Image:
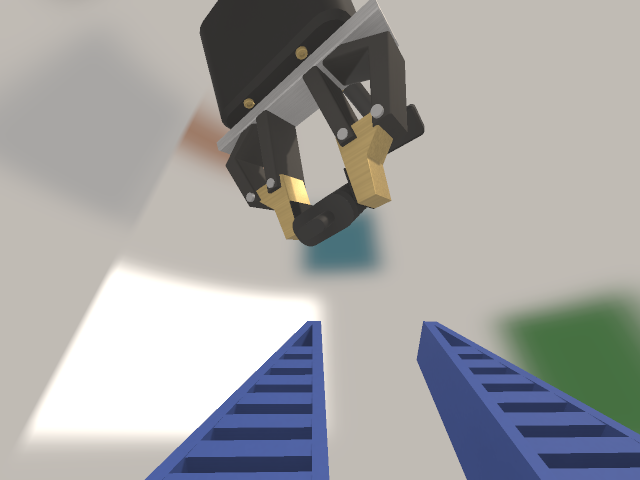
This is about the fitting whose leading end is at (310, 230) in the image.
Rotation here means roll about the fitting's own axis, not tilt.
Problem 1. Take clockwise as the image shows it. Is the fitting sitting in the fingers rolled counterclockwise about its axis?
Yes
